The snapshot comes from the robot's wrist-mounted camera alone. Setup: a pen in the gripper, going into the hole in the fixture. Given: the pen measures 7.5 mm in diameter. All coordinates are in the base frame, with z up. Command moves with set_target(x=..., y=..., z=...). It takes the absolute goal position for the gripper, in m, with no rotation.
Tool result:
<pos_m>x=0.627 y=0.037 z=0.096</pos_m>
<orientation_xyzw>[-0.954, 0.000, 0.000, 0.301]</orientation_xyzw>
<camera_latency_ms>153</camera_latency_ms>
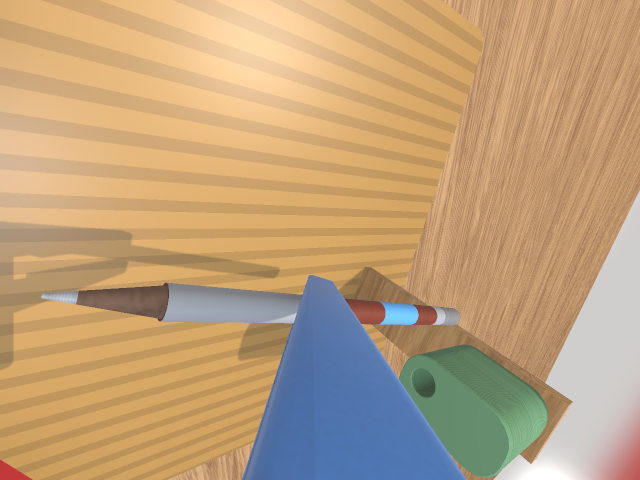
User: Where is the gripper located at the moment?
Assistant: x=0.627 y=0.037 z=0.096
